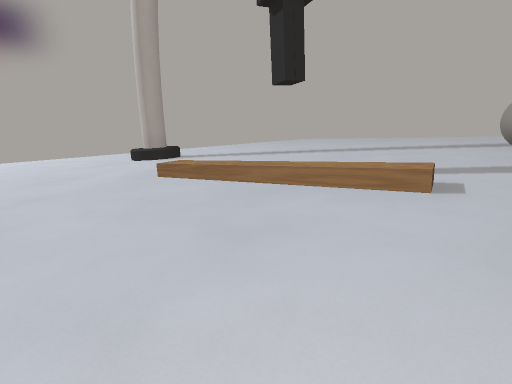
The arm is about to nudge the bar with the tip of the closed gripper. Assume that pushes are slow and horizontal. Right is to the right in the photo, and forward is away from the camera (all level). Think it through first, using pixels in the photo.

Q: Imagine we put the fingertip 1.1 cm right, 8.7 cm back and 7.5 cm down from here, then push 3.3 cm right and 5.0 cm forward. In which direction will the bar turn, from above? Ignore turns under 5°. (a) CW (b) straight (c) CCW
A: Center of mass: [265, 171]
Path: [325, 187] to [352, 172]
Looking along the push, its line passes 6.5 cm right of the center of mass.
Pushing on the right turns it counterclockwise.
Answer: c
